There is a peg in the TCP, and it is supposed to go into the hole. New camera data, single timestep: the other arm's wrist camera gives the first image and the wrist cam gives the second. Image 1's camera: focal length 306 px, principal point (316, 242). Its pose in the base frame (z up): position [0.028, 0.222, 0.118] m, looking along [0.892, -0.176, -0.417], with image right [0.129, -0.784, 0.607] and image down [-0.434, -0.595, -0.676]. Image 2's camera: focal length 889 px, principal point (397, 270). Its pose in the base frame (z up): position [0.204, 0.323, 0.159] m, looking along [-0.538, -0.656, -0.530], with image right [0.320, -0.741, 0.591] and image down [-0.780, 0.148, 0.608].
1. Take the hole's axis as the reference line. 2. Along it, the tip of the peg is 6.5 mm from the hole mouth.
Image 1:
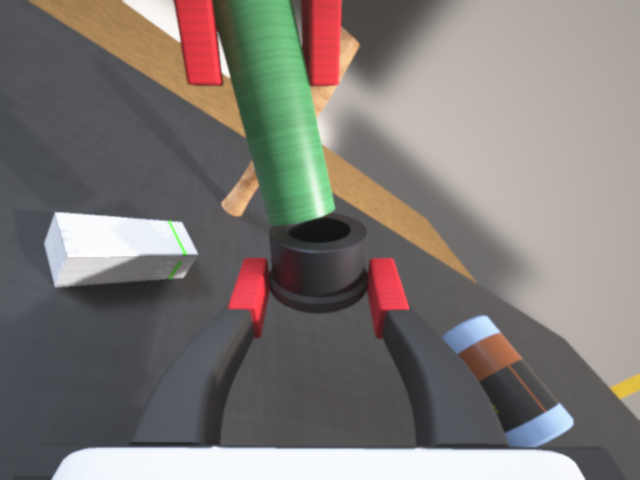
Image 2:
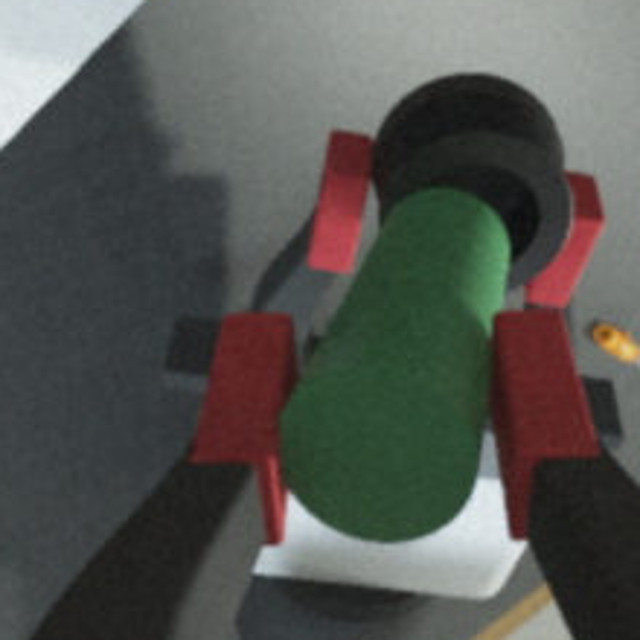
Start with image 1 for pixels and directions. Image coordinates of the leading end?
(301, 215)
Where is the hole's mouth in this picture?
(318, 228)
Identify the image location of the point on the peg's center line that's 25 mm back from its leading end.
(284, 139)
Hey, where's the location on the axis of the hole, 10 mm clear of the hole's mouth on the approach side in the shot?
(318, 202)
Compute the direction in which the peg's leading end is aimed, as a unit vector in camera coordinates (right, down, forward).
[0.21, 0.94, 0.27]
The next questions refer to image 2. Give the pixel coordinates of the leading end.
(443, 250)
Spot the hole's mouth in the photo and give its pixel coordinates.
(475, 221)
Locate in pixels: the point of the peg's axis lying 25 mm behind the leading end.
(423, 310)
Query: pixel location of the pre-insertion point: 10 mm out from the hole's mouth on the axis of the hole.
(480, 252)
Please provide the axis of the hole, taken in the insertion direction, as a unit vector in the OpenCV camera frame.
[-0.01, -0.57, 0.82]
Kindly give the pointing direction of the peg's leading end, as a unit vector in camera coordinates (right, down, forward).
[0.16, -0.38, 0.91]
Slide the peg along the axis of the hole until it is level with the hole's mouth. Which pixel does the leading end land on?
(441, 231)
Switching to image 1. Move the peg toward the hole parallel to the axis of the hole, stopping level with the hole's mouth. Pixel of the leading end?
(302, 232)
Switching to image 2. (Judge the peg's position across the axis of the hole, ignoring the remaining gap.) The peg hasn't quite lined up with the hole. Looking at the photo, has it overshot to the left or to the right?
It has overshot to the left.
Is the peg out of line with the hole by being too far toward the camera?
No
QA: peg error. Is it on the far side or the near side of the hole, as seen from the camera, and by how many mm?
Far side, 1.1 mm
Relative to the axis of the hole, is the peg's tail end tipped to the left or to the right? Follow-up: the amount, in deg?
8° left
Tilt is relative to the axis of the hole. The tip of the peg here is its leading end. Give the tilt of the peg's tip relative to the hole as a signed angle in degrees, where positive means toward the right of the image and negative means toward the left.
+8°
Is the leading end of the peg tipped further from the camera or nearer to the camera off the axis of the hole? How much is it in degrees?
14° further
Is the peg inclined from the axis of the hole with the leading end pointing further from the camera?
yes
